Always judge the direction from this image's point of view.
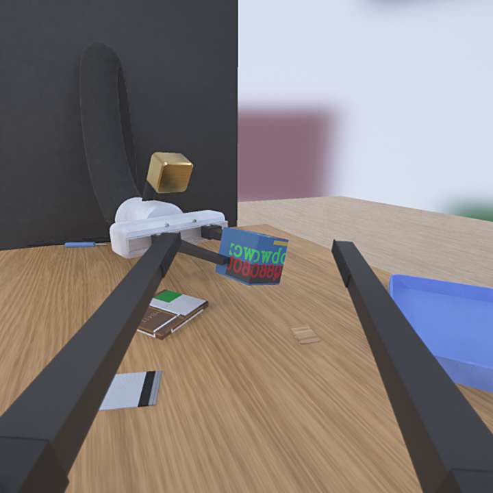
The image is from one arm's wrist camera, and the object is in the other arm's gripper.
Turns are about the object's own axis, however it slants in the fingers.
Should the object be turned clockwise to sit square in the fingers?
no

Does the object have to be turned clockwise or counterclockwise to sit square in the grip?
counterclockwise
